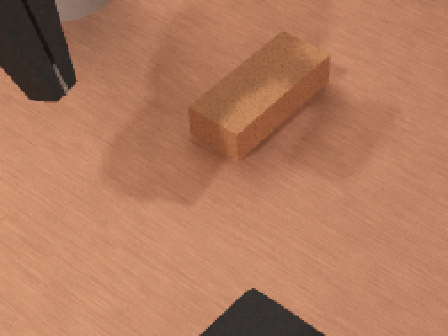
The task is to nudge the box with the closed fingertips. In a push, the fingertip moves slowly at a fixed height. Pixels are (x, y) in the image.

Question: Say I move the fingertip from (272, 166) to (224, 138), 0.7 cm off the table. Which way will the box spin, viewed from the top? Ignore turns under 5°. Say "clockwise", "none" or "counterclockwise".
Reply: clockwise
